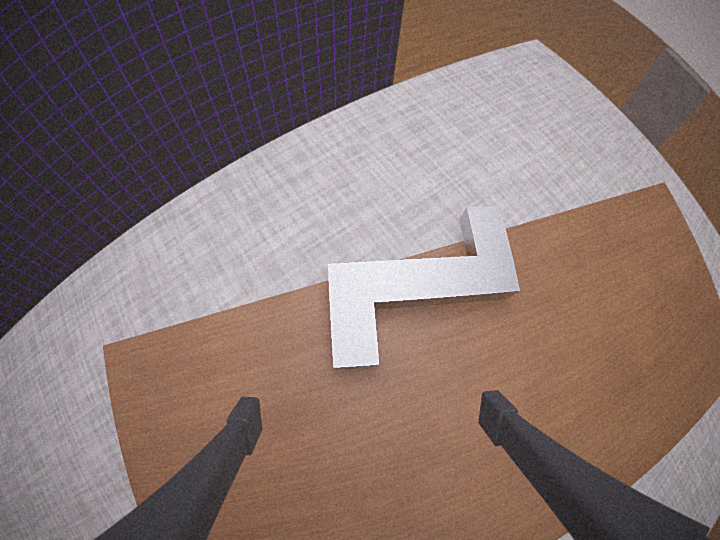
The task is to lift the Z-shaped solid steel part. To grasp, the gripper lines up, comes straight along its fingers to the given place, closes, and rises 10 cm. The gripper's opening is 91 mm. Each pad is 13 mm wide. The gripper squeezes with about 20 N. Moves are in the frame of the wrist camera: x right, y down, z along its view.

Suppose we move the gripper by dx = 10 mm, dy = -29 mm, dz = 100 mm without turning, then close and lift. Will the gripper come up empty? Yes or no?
Yes

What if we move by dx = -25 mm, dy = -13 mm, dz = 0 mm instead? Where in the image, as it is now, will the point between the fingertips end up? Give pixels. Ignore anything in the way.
[309, 386]

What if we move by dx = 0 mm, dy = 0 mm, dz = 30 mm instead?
[370, 390]

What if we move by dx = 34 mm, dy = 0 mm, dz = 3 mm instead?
[452, 409]
